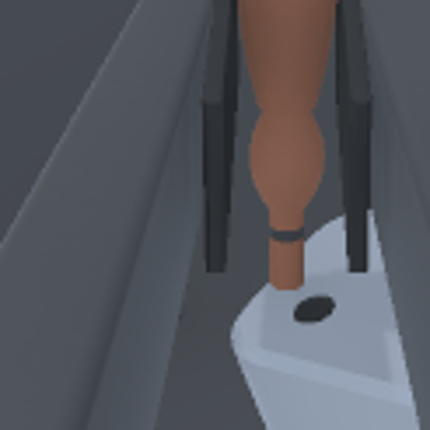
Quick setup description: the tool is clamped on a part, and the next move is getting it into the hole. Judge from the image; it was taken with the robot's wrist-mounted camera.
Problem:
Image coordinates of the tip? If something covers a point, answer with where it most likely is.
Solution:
[286, 282]

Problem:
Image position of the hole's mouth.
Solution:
[314, 309]

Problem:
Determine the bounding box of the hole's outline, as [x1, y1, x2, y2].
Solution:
[294, 296, 333, 322]

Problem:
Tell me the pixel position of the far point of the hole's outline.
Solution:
[309, 298]

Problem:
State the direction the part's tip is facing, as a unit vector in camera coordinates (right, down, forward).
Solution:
[0.00, 0.96, 0.29]

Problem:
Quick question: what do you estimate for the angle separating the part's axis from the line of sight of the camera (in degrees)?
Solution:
59.8°

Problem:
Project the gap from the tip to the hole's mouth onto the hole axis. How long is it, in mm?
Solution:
0.7 mm

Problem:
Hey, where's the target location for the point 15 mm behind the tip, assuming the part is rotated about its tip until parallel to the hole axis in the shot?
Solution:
[242, 163]

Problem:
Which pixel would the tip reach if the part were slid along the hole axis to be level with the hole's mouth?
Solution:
[288, 287]

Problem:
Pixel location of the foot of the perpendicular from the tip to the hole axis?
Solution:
[312, 304]

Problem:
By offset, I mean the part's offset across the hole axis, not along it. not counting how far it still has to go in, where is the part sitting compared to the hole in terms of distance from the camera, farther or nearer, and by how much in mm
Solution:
farther, 5.0 mm

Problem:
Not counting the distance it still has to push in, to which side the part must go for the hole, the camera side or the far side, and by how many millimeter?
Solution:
To the camera side, 5.0 mm.

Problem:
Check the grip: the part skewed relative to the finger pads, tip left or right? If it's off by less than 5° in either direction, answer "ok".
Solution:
ok

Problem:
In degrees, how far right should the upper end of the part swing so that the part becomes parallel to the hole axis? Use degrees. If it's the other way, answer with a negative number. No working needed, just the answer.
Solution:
-17.6

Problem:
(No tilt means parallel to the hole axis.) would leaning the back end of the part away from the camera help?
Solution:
no
